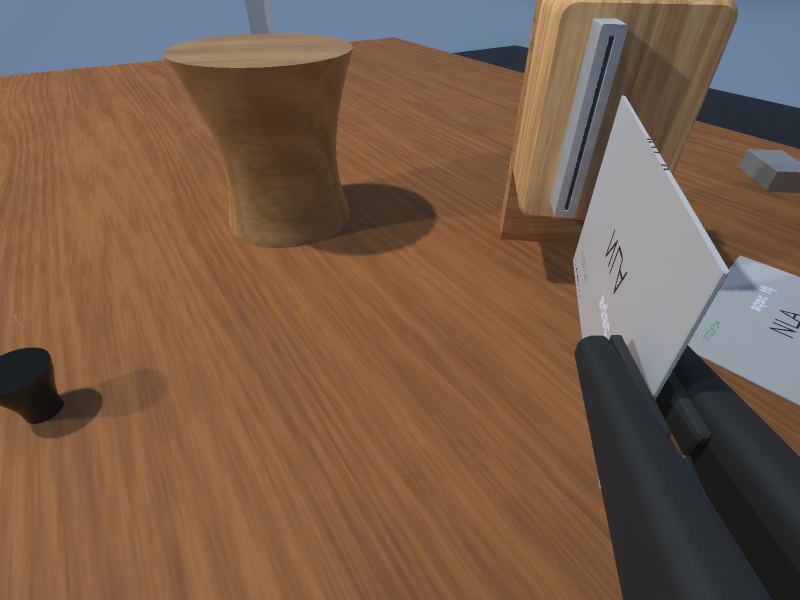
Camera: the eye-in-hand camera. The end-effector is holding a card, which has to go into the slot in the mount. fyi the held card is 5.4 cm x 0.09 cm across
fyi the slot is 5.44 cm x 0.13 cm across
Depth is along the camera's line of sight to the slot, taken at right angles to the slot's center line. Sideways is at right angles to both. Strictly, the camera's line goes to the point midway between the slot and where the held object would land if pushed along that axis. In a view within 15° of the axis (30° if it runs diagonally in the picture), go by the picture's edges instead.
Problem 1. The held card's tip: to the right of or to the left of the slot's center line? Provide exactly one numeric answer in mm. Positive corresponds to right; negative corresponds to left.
-5.0
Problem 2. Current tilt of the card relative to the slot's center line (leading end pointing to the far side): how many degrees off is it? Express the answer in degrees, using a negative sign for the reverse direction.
4
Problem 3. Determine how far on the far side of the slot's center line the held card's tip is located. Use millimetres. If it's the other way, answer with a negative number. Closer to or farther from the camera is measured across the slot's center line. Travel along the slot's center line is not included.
10.8
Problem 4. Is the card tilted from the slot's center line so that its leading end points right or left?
right
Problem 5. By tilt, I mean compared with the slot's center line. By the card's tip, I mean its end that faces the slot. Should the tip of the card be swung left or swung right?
It should be swung left.
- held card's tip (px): (595, 188)
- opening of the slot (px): (586, 133)
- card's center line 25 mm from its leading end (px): (605, 227)
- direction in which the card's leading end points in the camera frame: [0.23, -0.62, 0.75]
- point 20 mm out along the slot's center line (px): (600, 157)
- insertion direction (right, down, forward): [0.12, -0.63, 0.77]
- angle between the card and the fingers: 12 deg
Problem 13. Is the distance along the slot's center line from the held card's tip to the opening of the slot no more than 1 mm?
no
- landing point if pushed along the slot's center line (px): (586, 168)
